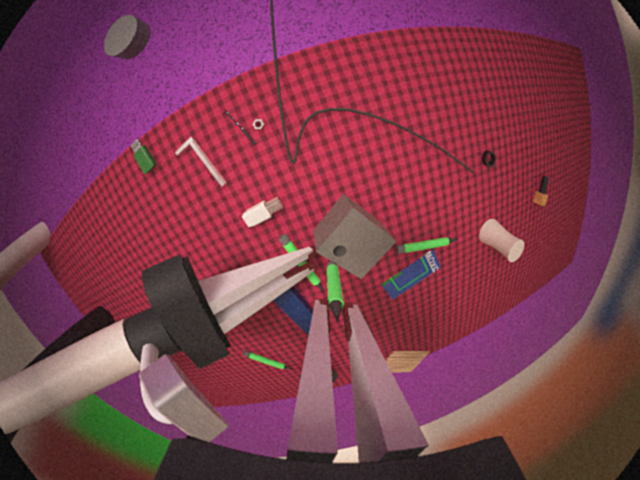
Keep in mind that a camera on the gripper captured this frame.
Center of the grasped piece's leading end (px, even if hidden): (332, 266)
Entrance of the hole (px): (339, 251)
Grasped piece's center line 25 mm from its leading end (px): (333, 275)
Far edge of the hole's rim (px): (341, 256)
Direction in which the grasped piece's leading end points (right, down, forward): [-0.01, -0.25, 0.97]
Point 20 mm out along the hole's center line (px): (343, 262)
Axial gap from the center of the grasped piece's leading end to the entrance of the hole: 1 mm
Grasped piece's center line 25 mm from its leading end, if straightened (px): (336, 281)
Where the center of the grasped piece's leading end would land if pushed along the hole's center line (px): (332, 265)
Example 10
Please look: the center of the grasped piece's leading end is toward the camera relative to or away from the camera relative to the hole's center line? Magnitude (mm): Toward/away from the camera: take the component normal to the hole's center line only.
Away, 14 mm
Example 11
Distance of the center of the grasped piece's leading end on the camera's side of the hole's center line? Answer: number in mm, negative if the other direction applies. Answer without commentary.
-14
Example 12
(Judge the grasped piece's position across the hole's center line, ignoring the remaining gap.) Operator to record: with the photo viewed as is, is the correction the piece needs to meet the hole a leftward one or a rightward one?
Rightward
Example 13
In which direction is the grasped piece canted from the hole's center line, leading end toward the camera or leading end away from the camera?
Away
